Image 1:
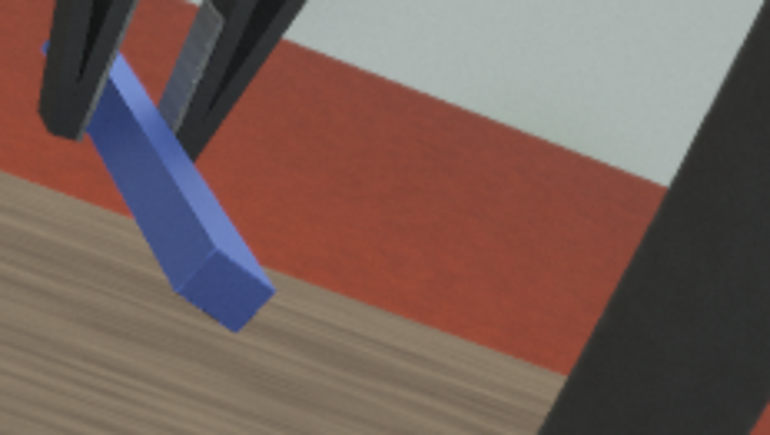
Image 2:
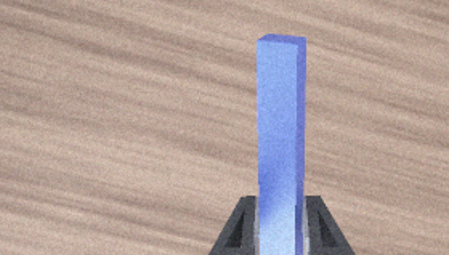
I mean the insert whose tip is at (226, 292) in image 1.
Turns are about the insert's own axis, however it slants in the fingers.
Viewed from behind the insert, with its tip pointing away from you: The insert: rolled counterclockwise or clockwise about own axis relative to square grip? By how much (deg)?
21° counterclockwise
